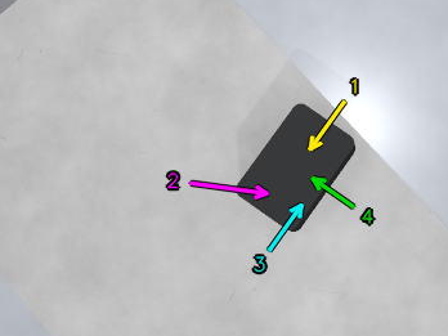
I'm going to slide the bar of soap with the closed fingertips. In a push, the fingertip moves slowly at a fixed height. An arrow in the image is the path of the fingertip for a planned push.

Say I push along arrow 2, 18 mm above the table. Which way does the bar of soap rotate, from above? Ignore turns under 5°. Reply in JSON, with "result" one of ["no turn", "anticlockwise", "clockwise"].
{"result": "anticlockwise"}
